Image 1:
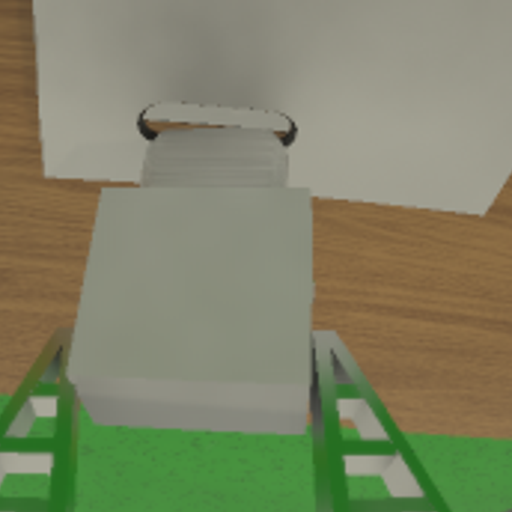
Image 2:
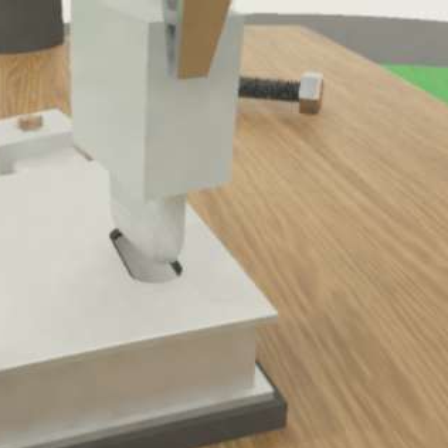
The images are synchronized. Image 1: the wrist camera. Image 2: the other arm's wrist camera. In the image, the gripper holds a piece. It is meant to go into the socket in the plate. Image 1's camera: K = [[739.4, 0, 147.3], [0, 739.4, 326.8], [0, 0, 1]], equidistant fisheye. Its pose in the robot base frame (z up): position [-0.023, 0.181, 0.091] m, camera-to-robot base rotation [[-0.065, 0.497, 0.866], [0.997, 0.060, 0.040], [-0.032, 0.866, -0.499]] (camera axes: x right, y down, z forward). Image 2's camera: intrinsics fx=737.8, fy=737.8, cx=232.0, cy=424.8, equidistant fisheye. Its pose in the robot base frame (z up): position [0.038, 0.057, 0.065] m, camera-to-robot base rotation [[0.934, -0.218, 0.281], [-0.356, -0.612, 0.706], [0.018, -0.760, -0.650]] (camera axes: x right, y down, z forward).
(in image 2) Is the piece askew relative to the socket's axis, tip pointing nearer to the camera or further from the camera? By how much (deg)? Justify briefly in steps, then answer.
If it were straight, the piece would be seen about 64° from end-on
It's seen about 60° from end-on
Its rear end leans 64 - 60 = 4° nearer to the camera, so its tip points further from the camera
Final answer: Further, 4°

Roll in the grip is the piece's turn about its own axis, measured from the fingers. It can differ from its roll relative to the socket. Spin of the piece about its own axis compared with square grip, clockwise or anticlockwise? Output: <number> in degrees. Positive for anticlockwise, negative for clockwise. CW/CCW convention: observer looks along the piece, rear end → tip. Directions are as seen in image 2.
8

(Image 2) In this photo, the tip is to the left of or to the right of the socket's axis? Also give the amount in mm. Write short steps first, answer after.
Tip at (144, 239), socket at (144, 251)
Gap along the axis ≈ 2.9 mm
Pushed straight in, it lands at (145, 251)
Its miss has a component of 1.4 px to the right
Scale that way ≈ 4.61 px/mm
Offset = 1.4 / 4.61 = 0.3 mm
Final answer: Right, 0.3 mm

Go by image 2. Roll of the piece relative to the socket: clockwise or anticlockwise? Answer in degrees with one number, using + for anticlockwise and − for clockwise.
12

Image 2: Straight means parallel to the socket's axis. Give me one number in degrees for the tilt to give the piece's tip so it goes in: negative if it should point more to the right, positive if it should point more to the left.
-3°

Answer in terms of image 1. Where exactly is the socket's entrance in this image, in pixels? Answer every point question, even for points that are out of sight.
(217, 128)

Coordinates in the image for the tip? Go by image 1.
(217, 140)

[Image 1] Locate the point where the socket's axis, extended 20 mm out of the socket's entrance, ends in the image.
(220, 212)

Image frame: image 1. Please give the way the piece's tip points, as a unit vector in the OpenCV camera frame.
[0.12, -0.87, 0.47]

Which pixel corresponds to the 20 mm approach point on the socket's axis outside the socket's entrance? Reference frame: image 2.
(140, 165)

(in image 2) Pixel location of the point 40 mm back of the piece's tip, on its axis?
(149, 60)

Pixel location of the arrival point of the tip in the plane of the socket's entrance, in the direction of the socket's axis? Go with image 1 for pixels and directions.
(216, 129)

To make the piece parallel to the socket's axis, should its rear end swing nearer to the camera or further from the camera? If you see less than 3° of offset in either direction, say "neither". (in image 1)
neither
